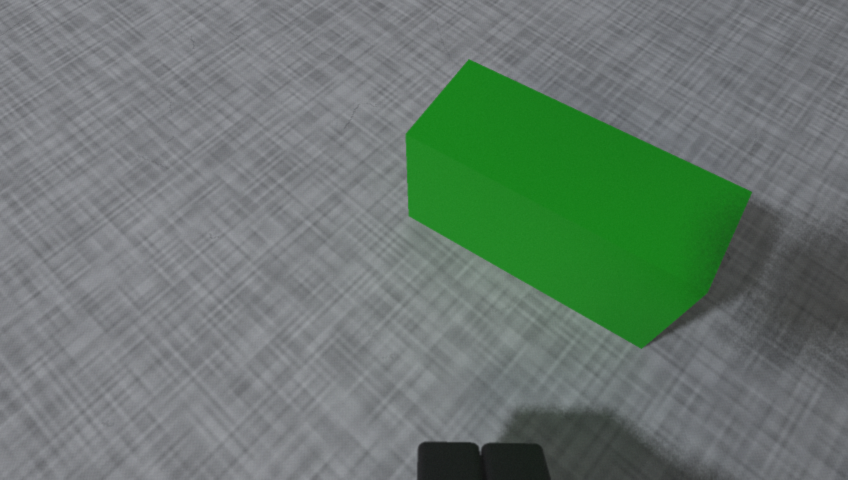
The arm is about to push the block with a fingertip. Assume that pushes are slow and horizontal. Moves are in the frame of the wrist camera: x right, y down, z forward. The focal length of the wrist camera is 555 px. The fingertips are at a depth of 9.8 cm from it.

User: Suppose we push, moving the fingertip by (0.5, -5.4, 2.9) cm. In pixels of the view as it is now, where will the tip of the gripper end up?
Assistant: (489, 180)

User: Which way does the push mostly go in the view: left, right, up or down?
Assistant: up

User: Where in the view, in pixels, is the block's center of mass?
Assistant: (556, 205)

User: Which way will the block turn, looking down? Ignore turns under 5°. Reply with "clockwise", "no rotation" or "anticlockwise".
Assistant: clockwise

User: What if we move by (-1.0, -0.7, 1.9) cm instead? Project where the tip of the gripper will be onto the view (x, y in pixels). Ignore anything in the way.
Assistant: (424, 400)

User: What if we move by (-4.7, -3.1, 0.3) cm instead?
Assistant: (219, 293)

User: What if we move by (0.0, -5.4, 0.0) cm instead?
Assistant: (478, 160)
